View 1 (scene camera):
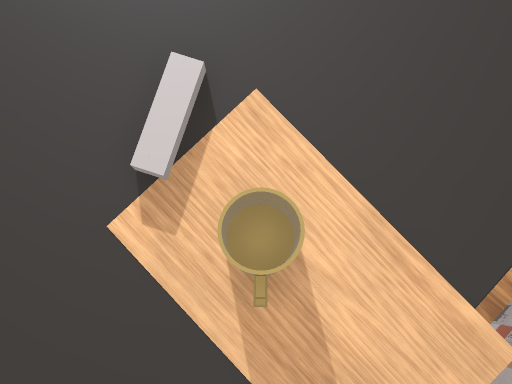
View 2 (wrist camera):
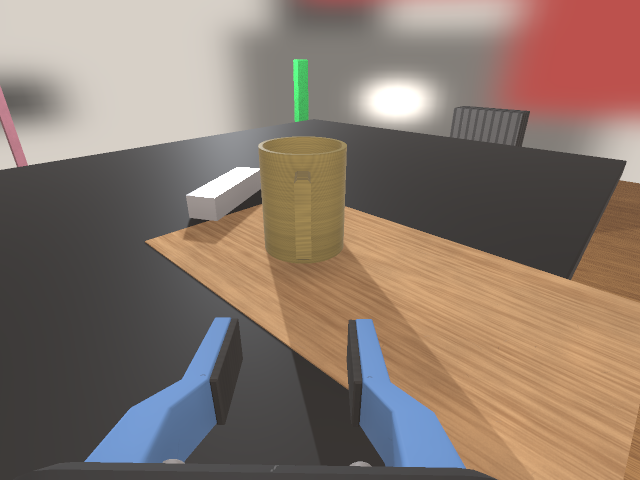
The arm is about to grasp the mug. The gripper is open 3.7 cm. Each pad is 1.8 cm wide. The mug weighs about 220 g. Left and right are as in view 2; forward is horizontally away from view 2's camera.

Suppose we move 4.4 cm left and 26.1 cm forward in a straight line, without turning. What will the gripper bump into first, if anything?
The mug
